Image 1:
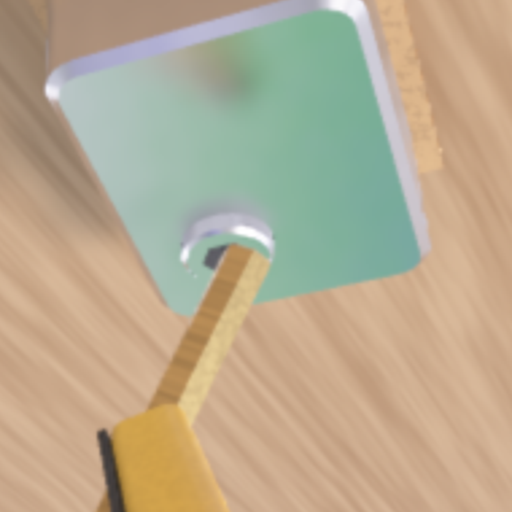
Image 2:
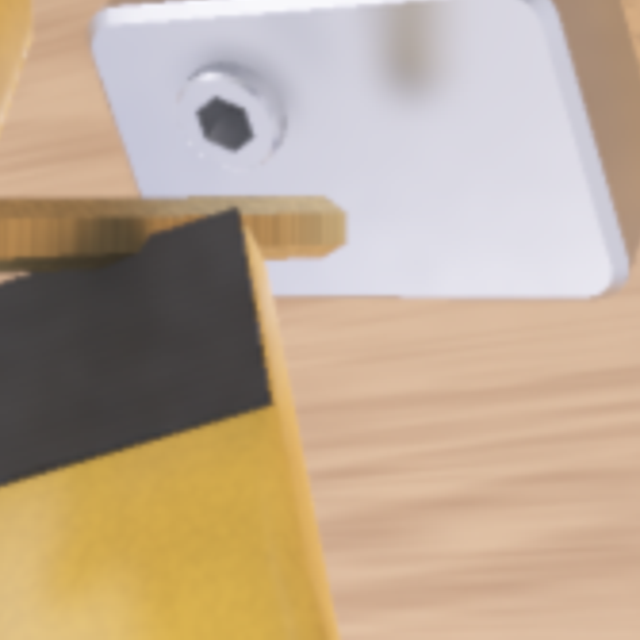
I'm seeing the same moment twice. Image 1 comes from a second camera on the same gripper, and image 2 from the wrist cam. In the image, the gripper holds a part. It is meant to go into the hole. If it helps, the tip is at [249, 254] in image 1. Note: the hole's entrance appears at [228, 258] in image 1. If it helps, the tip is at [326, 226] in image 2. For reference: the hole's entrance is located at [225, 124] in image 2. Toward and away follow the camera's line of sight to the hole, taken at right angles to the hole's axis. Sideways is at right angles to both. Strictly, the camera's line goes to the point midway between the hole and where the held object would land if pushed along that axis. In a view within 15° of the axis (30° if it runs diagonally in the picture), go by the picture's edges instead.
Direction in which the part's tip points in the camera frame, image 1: [0.46, -0.87, 0.18]
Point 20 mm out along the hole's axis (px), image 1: [240, 416]
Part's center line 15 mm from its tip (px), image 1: [182, 388]
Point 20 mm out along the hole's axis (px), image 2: [131, 253]
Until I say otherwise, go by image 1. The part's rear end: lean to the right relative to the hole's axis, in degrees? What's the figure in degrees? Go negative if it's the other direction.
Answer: -29
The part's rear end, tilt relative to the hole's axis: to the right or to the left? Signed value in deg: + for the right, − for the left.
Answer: -29
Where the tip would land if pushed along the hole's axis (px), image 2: [361, 166]
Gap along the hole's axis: 9.1 mm
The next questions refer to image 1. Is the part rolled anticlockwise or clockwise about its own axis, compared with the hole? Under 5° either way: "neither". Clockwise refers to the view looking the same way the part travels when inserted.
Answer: neither
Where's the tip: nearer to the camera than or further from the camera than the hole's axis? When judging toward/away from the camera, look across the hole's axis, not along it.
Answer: Nearer
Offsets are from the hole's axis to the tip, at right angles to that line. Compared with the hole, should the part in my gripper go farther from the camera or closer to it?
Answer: It should go farther from the camera.
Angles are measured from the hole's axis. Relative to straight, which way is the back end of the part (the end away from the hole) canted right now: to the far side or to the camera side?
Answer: Far side
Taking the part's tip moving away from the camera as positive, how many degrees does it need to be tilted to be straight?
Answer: 16°
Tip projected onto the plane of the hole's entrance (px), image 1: [243, 182]
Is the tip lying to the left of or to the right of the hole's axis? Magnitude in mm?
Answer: Right, 2.2 mm
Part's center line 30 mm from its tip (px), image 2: [94, 233]
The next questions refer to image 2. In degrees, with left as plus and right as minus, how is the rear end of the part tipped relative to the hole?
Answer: +27°
